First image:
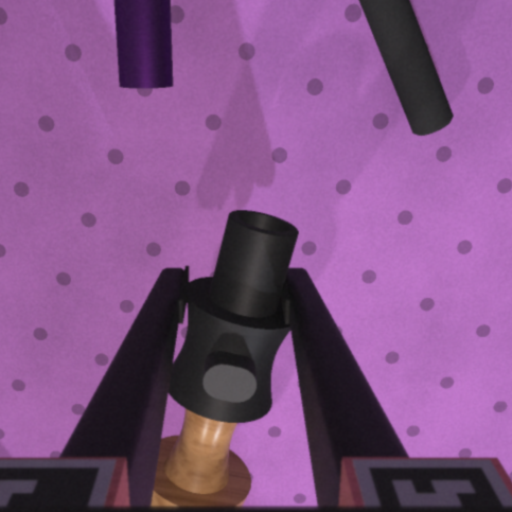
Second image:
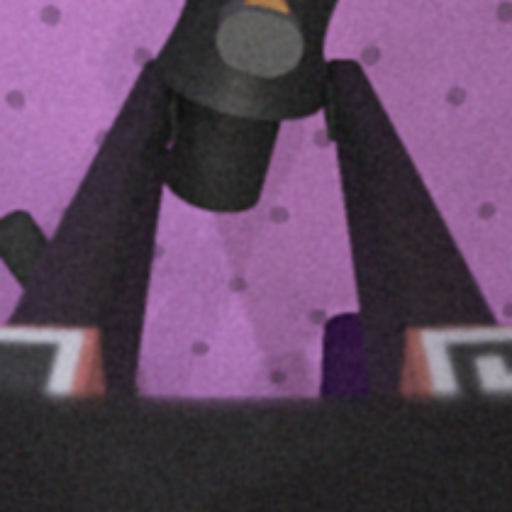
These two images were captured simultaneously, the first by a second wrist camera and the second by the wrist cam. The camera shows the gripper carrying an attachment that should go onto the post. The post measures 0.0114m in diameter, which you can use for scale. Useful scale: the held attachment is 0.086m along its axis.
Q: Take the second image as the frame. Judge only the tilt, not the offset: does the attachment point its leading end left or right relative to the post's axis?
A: left
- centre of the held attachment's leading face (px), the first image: (264, 221)
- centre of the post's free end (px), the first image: (146, 86)
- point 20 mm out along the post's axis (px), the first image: (150, 179)
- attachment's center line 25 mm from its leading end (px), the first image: (237, 318)
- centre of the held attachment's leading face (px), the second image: (211, 187)
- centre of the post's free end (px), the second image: (353, 329)
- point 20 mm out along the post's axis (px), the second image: (359, 238)
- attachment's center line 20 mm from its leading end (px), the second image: (239, 81)
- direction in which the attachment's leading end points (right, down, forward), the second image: [-0.24, 0.91, 0.35]
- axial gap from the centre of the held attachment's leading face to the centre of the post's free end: 30 mm
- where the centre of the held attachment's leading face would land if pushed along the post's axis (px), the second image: (215, 329)
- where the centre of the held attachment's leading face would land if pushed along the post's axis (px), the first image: (266, 86)

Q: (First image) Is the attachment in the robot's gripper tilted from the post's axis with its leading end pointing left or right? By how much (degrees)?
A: 14° right

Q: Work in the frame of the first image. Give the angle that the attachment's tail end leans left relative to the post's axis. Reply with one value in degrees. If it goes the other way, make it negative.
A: 14

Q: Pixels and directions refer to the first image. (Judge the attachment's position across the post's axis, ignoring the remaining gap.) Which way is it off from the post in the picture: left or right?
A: Right

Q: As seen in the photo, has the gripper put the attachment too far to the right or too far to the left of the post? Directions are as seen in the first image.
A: It has put it too far to the right.
